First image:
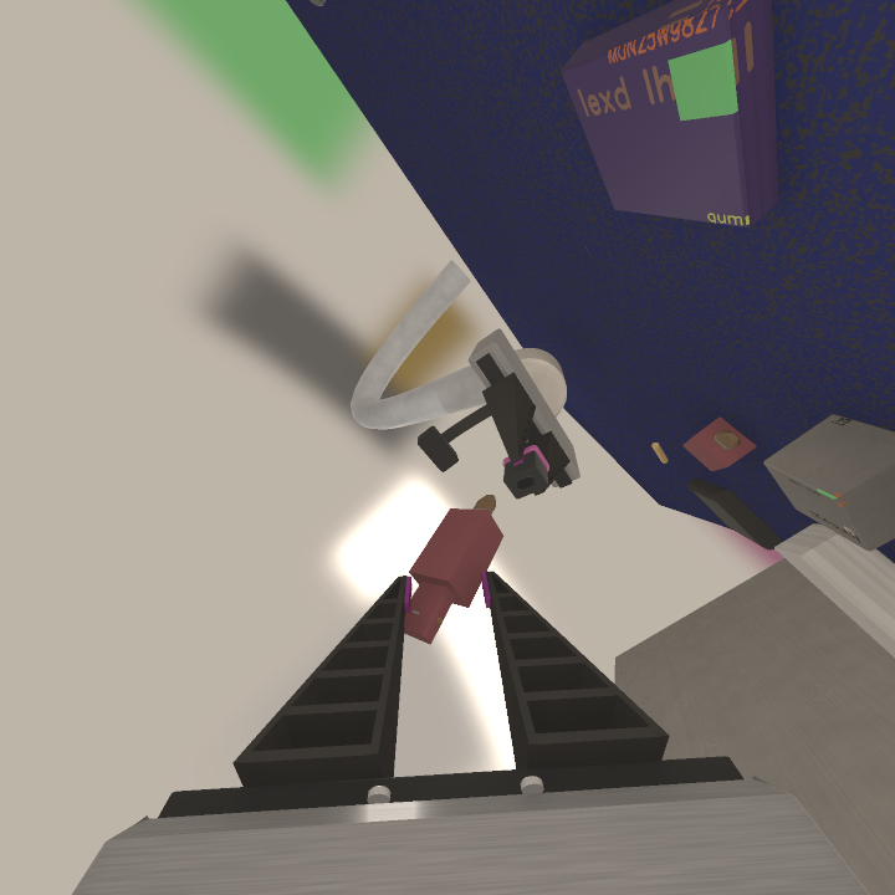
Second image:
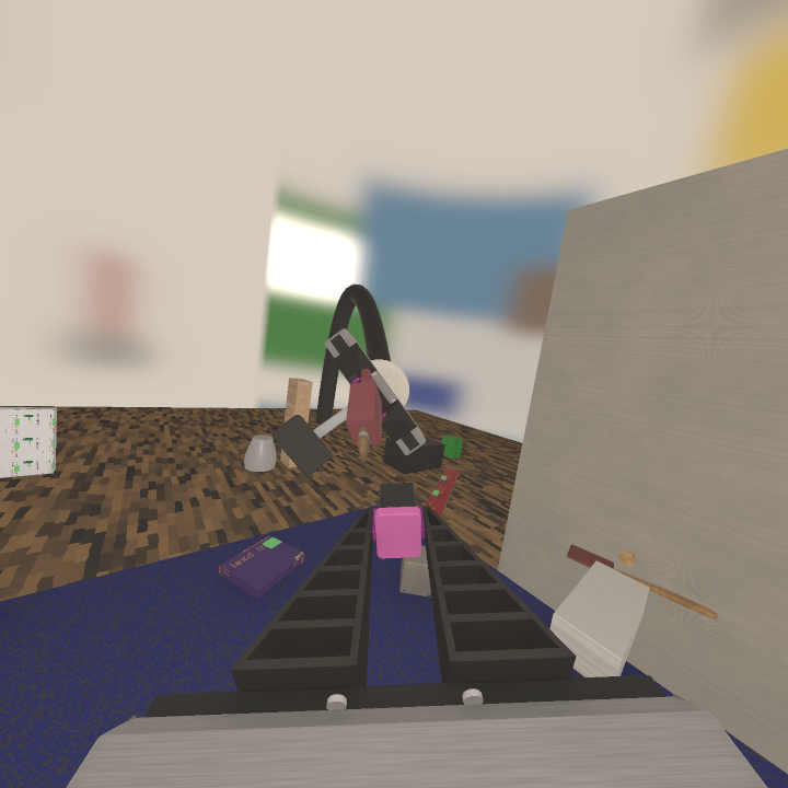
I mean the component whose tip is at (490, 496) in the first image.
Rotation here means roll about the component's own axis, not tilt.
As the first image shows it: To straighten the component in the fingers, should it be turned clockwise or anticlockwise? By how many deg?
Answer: 31° clockwise
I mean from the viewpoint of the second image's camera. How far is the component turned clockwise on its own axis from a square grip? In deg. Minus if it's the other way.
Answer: 31
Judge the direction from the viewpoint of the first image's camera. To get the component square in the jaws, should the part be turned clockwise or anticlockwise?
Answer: Clockwise
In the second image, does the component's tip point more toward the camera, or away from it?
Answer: Toward
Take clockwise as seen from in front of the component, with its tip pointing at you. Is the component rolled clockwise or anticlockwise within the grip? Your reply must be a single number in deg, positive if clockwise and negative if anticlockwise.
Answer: 31
